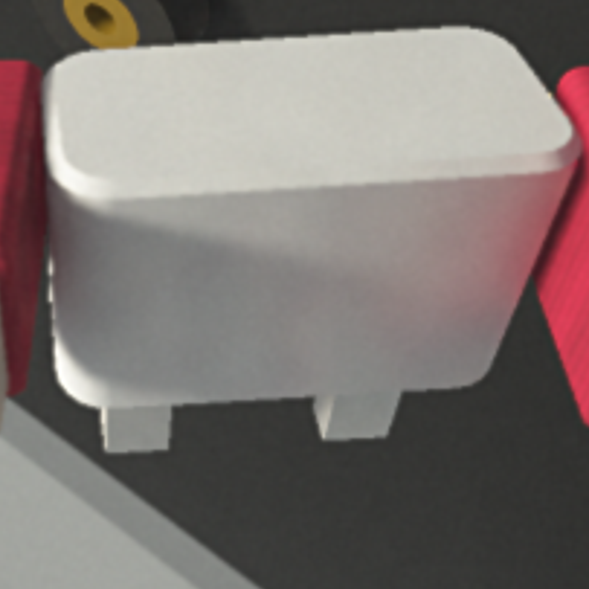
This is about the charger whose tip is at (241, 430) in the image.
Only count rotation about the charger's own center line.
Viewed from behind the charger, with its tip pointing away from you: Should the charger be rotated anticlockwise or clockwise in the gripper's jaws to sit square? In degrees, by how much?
Clockwise, 8.6°
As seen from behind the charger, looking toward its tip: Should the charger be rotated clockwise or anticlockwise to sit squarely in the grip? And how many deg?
Clockwise, 8.6°
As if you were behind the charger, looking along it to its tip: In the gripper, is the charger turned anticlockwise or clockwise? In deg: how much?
Anticlockwise, 8.6°
